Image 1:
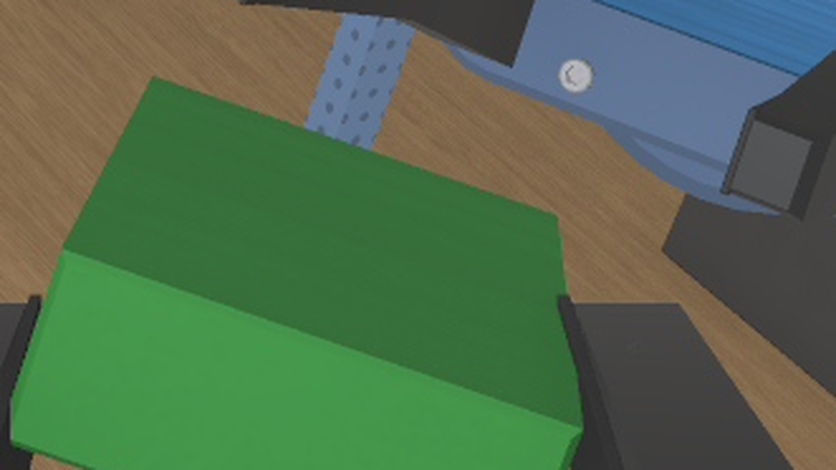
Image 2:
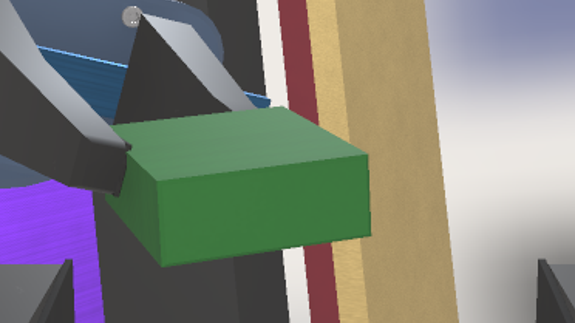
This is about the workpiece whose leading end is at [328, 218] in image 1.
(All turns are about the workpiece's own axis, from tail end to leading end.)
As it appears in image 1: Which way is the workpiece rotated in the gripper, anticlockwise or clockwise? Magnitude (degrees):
clockwise, 18.5°

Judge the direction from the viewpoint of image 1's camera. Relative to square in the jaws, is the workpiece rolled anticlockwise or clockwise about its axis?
clockwise
